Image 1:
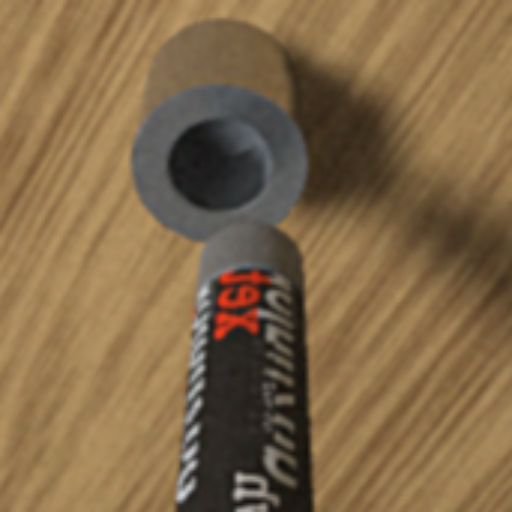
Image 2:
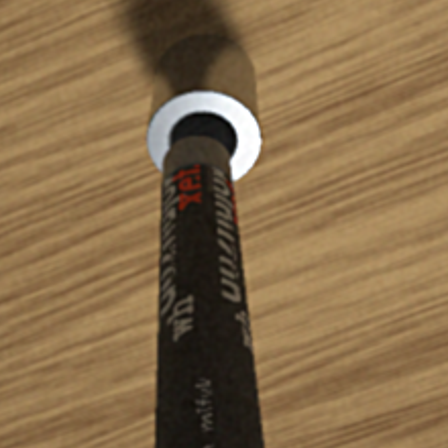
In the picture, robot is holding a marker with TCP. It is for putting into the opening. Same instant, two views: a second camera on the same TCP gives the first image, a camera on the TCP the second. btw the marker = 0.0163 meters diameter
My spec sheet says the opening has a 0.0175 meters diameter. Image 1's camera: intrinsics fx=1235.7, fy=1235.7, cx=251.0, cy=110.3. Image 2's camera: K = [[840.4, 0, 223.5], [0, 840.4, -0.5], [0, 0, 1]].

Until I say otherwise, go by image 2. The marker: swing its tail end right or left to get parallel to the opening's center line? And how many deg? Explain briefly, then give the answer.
Leading end at x=196, y=164
50 mm back along its center line: x=203, y=312
If it were straight, that would be at x=189, y=321
The difference has a component of 13.7 px right
At about 5.56 px/mm, that's 13.7 / 5.56 = 2.5 mm
Its tail end leans asin(2.5 / 50) = 3° that way, so its leading end points left
Final answer: 3° left

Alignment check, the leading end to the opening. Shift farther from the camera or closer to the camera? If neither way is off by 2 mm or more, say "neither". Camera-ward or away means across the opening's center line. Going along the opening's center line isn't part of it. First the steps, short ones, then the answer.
Image 2: leading end at x=196, y=164, opening at x=203, y=141
Image 1: leading end at x=251, y=263, opening at x=219, y=167
Let g be the gap along the axis, d the offset away from image 2's camera, and s the offset to the right in image 2
s ≈ -1.5 mm
In image 2 it looks 5.4 mm out along the axis: 0.53 g + 0.85 d + 0.01 s = 5.4
In image 1 it looks 14.6 mm out along the axis: 0.43 g - 0.74 d + 0.52 s = 14.6
Solving: g = 22.5 mm, d = -7.7 mm
Final answer: Farther

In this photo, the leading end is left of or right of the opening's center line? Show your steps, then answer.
Leading end at x=196, y=164, opening at x=203, y=141
Gap along the axis ≈ 22.4 mm
Pushed straight in, it lands at x=198, y=115
Its miss has a component of 5.6 px left
Scale that way ≈ 3.83 px/mm
Offset = 5.6 / 3.83 = 1.5 mm
Final answer: Left

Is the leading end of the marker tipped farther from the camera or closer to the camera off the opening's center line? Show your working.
If it were straight, the marker would be seen about 34° from end-on
It's seen about 31° from end-on
Its tail end leans 34 - 31 = 3° closer to the camera, so its leading end points farther from the camera
Final answer: Farther
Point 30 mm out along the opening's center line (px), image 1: x=215, y=254
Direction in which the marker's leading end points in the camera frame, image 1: [0.02, -0.44, 0.90]
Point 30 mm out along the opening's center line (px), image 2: x=200, y=211
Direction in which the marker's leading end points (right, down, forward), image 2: [-0.05, -0.35, 0.94]
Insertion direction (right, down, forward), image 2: [0.00, -0.39, 0.92]
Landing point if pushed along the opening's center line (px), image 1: x=251, y=198
